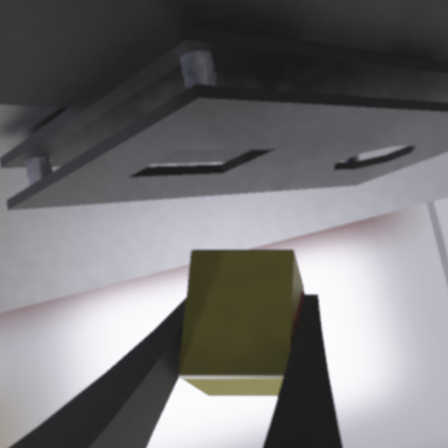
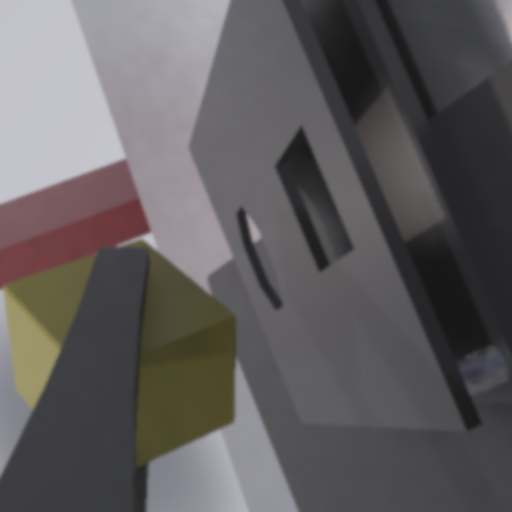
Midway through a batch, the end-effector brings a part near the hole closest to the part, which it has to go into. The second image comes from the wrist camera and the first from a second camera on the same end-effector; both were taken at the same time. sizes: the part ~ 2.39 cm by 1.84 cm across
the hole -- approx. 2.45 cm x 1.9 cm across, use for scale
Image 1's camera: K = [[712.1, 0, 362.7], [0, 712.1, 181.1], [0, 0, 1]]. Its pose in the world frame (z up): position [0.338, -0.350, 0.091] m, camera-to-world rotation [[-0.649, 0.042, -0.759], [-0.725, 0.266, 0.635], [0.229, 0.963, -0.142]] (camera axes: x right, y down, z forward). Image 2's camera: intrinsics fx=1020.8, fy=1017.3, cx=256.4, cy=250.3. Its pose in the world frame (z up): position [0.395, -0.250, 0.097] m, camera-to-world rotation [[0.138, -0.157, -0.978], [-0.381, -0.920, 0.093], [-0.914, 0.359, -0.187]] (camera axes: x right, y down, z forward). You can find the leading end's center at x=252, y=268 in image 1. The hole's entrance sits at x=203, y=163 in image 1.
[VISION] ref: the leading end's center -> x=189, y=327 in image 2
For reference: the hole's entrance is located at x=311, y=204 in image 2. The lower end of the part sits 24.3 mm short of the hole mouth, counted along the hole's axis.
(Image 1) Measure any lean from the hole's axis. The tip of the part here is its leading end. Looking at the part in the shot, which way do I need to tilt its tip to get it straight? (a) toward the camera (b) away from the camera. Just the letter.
a
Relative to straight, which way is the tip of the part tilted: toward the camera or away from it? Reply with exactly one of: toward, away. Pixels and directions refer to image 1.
away
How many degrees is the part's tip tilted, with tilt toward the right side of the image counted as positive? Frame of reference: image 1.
15°
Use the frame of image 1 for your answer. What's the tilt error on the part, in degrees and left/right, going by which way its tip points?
15° right
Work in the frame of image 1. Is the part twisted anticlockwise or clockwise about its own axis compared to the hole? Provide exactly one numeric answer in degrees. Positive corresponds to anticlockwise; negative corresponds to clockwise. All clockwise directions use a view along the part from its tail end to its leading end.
-44
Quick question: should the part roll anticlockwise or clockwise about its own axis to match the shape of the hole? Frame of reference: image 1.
Anticlockwise
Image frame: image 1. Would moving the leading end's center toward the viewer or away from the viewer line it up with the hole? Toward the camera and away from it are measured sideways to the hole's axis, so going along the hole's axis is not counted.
Away
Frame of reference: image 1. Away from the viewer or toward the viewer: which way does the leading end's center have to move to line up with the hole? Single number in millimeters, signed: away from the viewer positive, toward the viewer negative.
9.3
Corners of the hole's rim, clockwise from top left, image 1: x=126, y=177, x=179, y=150, x=276, y=149, x=222, y=173
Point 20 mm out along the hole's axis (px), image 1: x=222, y=256
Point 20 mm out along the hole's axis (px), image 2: x=188, y=251
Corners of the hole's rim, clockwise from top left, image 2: x=301, y=124, x=354, y=249, x=319, y=272, x=274, y=166
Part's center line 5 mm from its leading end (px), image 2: x=159, y=339
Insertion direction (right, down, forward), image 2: [0.91, -0.36, 0.19]
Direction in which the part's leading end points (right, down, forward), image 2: [0.81, -0.29, 0.51]
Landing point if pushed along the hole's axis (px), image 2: x=340, y=266
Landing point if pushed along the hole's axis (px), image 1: x=226, y=148
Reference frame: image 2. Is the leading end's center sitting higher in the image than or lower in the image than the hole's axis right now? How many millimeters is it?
Lower, 10.4 mm
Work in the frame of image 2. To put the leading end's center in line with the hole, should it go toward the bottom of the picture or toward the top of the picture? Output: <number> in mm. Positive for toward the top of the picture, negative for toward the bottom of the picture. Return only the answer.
10.4
